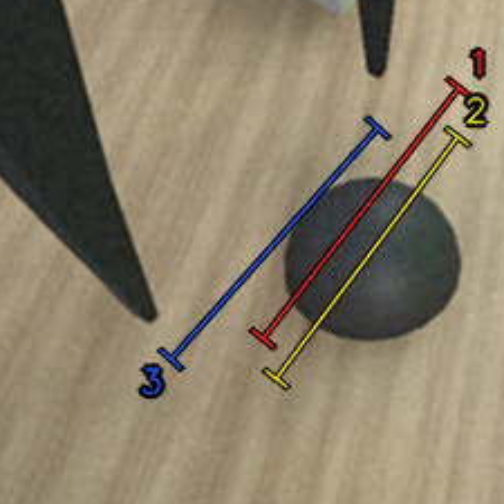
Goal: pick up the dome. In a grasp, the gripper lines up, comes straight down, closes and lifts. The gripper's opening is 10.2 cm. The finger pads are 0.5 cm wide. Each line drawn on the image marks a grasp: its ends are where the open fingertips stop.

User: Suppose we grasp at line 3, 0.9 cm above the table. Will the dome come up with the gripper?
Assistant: No.
